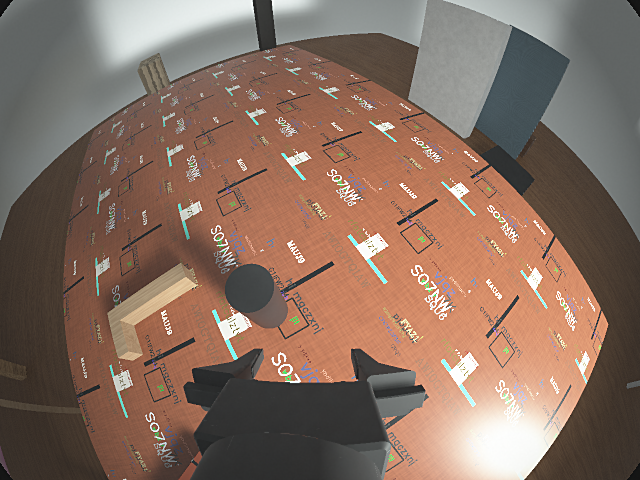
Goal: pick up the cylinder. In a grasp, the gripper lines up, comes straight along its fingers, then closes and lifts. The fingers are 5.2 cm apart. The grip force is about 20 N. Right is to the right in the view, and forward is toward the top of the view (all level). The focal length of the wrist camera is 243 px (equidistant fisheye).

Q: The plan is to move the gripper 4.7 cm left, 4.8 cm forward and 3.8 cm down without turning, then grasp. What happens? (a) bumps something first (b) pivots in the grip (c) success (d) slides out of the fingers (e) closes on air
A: c

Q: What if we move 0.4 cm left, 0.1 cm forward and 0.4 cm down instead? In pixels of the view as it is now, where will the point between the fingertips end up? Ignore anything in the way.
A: (300, 352)

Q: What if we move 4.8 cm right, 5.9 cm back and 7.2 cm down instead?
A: (368, 420)

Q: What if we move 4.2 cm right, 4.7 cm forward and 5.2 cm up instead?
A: (393, 241)

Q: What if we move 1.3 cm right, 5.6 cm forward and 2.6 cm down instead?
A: (327, 281)

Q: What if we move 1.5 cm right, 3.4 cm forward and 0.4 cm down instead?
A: (331, 302)

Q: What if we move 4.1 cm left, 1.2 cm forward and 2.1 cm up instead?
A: (228, 326)

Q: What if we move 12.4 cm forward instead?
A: (310, 189)

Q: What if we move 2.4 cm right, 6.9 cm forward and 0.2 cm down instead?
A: (343, 251)
